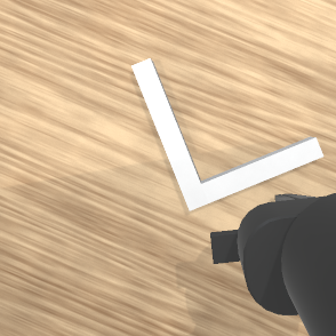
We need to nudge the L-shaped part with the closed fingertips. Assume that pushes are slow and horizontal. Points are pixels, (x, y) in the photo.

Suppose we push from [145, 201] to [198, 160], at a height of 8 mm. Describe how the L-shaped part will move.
It slides along with almost no turn.
